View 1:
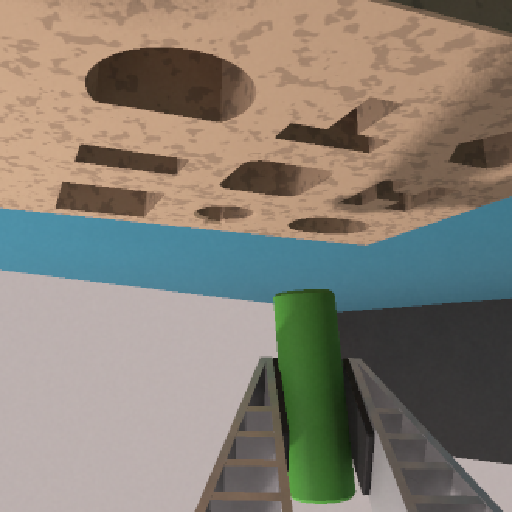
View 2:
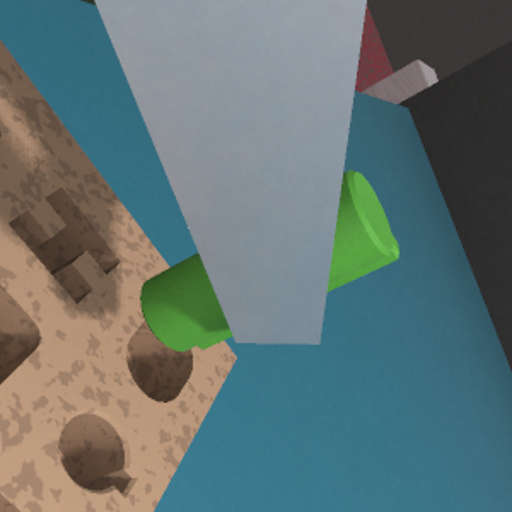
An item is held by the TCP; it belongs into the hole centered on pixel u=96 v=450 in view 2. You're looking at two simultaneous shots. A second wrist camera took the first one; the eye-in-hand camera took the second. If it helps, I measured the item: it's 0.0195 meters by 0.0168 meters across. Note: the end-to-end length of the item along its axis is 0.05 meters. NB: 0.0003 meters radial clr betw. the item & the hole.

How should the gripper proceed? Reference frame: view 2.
Swing the item's tail end 4 degrees nearer to the camera, pivoting on its tip. Twist it 20 degrees clockwise, as seen from its tail end. Move the item 21 mm toward the bottom of the picture and 11 mm nearer to the camera. Then push it straight in.
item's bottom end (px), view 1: [303, 292]
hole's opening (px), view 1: [225, 214]
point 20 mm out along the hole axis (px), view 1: [223, 280]
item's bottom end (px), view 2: [166, 316]
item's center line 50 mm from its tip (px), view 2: [373, 211]
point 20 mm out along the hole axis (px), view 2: [162, 426]
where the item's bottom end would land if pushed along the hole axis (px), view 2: [90, 352]
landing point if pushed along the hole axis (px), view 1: [301, 208]
